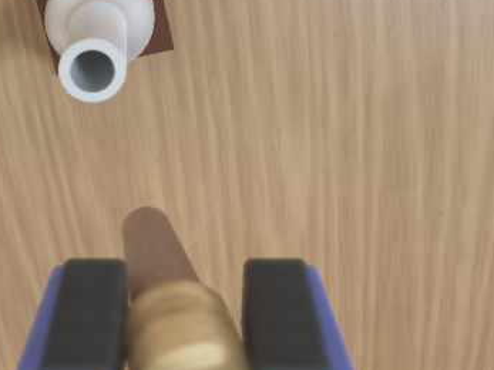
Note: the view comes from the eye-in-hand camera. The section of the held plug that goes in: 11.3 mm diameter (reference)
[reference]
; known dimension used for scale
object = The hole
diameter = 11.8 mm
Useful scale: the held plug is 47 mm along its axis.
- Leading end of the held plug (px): (146, 228)
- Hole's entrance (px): (92, 71)
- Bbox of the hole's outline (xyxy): [69, 50, 114, 92]
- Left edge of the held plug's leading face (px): (121, 229)
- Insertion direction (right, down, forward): [-0.07, -0.54, 0.84]
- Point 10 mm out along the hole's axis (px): (90, 83)
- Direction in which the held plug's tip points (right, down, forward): [-0.18, -0.54, 0.83]
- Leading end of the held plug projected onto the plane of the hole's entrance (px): (138, 87)
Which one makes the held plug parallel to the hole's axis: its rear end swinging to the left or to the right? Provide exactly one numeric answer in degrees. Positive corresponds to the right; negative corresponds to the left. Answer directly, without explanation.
-6
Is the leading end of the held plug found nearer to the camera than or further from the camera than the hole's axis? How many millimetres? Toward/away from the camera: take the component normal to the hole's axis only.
4.2 mm further
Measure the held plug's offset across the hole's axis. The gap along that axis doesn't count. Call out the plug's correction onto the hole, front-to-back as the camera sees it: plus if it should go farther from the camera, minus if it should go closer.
-4.2 mm
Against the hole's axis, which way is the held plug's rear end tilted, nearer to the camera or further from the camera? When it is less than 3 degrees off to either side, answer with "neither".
neither
